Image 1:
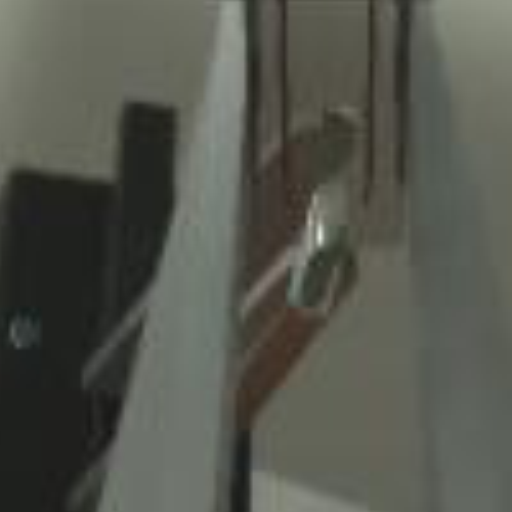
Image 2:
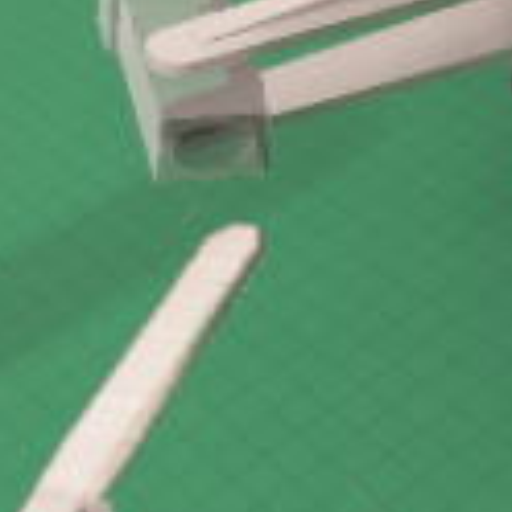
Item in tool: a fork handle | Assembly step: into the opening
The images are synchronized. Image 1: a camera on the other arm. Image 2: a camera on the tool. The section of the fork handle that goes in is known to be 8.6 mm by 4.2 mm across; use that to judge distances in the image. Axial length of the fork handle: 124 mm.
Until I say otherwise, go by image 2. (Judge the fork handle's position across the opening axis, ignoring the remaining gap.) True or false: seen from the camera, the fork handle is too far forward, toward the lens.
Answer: True
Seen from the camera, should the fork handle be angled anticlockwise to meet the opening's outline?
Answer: No
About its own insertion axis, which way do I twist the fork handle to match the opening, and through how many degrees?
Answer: Clockwise, through 17 degrees.
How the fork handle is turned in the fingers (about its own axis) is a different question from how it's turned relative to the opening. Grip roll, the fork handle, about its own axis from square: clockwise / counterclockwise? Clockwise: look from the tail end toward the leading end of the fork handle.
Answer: counterclockwise
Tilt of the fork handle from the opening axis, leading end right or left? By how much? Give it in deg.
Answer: right, 34°
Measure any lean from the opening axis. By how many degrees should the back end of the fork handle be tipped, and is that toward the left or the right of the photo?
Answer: 34°, toward the right.
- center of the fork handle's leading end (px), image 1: [317, 276]
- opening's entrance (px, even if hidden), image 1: [327, 160]
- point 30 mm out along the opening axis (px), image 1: [327, 333]
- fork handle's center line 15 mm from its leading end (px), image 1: [320, 255]
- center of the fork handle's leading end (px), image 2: [246, 232]
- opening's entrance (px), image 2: [215, 147]
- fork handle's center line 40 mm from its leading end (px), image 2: [107, 437]
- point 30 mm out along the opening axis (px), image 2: [265, 290]
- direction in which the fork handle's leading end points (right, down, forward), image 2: [0.49, -0.52, 0.70]
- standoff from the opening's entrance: 0.020 m
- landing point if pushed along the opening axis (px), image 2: [214, 142]
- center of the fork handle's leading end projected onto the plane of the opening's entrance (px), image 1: [316, 158]
